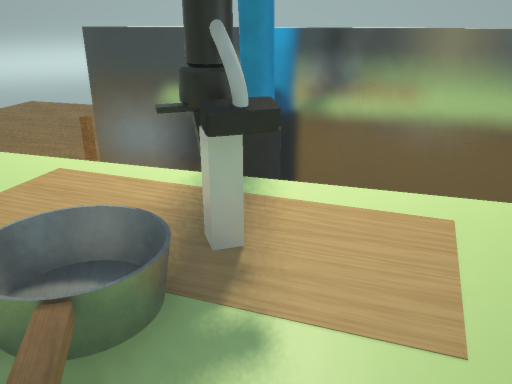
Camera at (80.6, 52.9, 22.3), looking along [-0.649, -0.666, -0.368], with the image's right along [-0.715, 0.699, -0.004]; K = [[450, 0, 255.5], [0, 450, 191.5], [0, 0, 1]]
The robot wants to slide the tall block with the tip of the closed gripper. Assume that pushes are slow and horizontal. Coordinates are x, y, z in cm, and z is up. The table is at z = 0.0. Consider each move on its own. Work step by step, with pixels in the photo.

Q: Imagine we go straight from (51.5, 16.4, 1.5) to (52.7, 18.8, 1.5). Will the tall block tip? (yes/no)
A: Center of mass: (222, 186)
Path: (215, 211) to (220, 221)
The push is 1.5 cm up, and the edge of the base is 2.0 cm past the center of mass.
Tipping takes table friction over about 1.3, and most tables have less.
Answer: no

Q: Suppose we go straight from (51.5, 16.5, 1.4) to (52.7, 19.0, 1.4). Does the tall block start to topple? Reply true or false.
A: Center of mass: (222, 186)
Path: (215, 213) to (221, 223)
The push is 1.4 cm up, and the edge of the base is 2.0 cm past the center of mass.
Tipping takes table friction over about 1.4, and most tables have less.
Answer: false

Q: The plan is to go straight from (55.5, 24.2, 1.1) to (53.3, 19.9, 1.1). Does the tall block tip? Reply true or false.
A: Center of mass: (222, 186)
Path: (235, 252) to (223, 230)
The push is 1.1 cm up, and the edge of the base is 2.0 cm past the center of mass.
Tipping takes table friction over about 1.8, and most tables have less.
Answer: false
